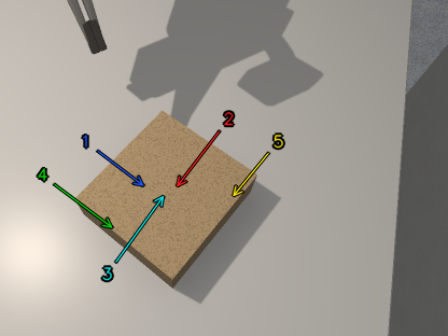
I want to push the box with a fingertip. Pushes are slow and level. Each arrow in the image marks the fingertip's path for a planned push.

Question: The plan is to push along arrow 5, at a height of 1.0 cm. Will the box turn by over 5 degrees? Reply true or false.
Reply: true
